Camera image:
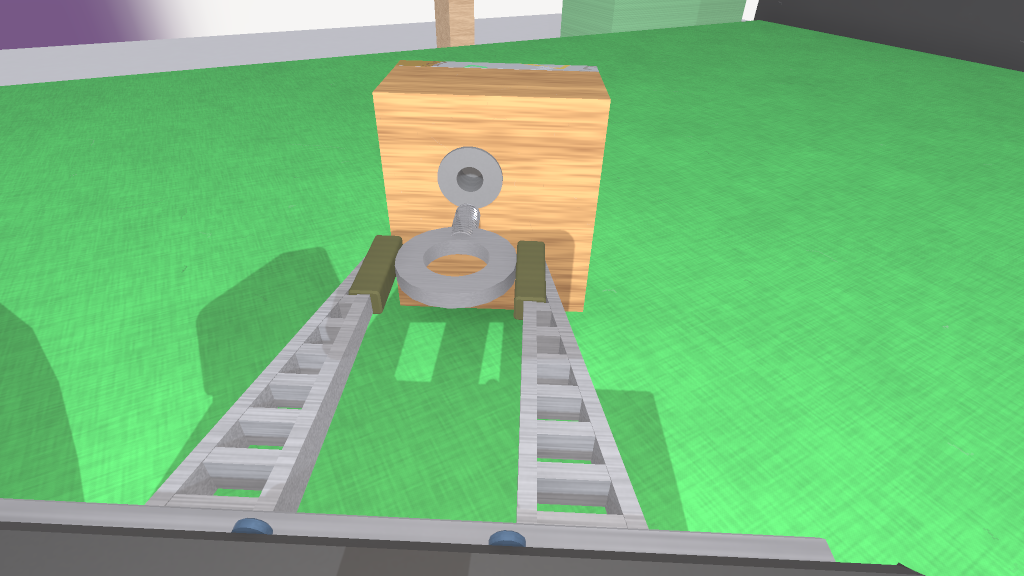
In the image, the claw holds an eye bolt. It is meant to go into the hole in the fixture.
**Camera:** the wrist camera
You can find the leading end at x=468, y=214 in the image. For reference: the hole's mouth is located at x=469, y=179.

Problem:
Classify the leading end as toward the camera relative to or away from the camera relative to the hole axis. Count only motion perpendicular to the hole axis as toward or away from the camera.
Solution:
away

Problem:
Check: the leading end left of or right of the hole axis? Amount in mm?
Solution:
1.7 mm right

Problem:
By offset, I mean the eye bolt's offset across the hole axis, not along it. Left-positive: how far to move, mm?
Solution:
1.7 mm

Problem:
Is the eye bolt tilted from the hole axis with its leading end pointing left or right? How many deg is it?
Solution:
0.4° right

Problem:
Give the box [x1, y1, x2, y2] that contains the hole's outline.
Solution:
[456, 167, 483, 191]

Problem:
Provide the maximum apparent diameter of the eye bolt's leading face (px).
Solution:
25

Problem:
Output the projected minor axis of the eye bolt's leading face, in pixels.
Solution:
21

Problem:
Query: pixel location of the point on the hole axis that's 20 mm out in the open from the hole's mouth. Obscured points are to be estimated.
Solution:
x=463, y=206

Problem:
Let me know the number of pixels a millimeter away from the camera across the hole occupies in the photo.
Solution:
2.7

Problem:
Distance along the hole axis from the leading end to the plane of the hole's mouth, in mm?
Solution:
21.0 mm

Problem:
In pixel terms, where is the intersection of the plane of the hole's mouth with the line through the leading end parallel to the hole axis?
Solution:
x=473, y=185

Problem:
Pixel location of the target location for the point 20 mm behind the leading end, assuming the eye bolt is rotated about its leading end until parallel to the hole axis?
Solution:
x=461, y=247
